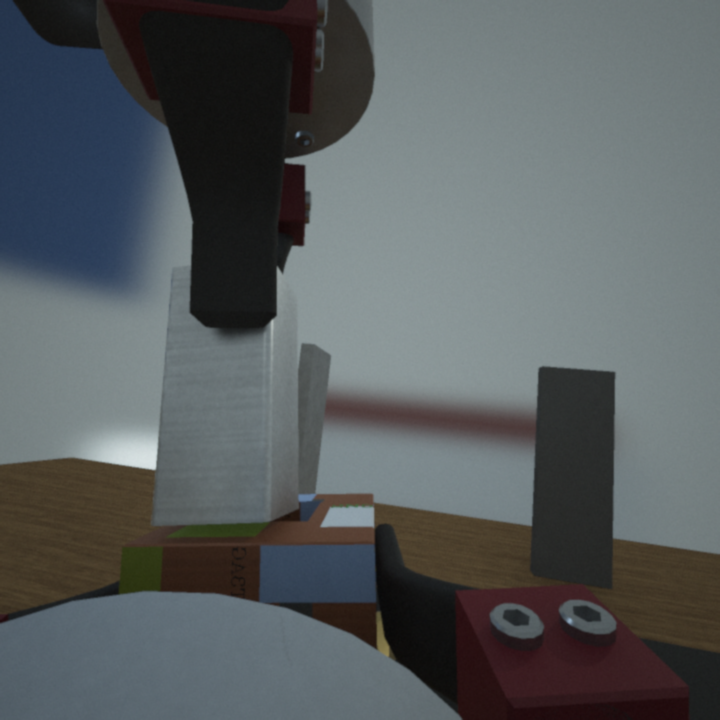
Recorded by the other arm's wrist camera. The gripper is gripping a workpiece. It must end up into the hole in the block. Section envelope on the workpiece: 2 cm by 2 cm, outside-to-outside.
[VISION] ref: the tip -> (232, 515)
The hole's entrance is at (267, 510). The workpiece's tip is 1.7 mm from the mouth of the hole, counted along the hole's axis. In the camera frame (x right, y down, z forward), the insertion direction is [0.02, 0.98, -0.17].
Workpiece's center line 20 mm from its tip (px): (236, 406)
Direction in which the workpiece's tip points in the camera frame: [0.05, 0.96, -0.26]
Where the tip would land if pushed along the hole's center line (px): (232, 525)
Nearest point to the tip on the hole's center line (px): (267, 502)
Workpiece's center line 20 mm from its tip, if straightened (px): (236, 405)
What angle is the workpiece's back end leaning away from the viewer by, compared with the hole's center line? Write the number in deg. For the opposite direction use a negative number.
5
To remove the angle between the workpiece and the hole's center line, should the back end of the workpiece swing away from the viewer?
No
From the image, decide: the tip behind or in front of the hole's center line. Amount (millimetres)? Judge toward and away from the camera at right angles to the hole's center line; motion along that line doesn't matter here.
11.7 mm in front
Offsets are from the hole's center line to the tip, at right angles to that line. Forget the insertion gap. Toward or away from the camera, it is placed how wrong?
Too much toward the camera
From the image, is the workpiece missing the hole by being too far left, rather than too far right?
Yes
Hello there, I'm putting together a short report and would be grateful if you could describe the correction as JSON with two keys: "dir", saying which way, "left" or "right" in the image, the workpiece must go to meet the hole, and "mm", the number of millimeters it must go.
{"dir": "right", "mm": 6.6}
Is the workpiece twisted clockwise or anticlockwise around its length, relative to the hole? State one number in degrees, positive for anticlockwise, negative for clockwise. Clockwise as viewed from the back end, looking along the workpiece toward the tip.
-4
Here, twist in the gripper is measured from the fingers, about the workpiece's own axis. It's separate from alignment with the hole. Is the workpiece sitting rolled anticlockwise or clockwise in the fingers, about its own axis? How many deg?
15° clockwise
